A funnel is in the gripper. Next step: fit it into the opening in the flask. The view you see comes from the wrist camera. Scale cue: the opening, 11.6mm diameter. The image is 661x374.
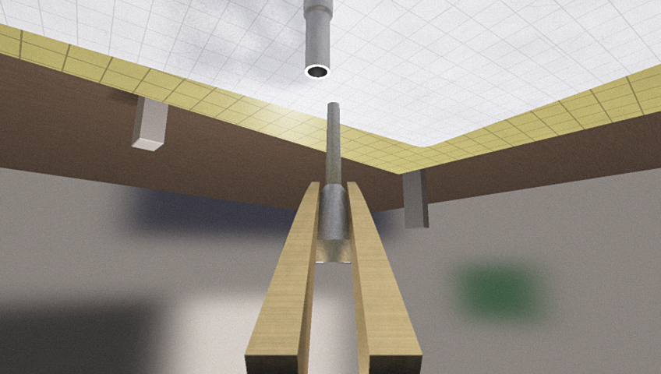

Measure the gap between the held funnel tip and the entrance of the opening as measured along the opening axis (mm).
16
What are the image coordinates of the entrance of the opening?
(317, 72)
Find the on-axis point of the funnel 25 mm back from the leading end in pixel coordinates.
(333, 146)
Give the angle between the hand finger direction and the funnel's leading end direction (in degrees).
53
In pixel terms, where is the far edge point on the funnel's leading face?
(333, 107)
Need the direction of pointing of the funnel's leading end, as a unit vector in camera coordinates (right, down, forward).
[0.00, -0.97, 0.23]
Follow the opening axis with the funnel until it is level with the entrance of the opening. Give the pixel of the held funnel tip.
(333, 79)
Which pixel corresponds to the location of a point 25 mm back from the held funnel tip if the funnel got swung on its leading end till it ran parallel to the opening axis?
(333, 146)
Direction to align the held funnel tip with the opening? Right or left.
Left
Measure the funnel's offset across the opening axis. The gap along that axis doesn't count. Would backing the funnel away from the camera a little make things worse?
Yes
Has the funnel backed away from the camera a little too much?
Yes
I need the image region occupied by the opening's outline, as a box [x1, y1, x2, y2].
[307, 66, 327, 77]
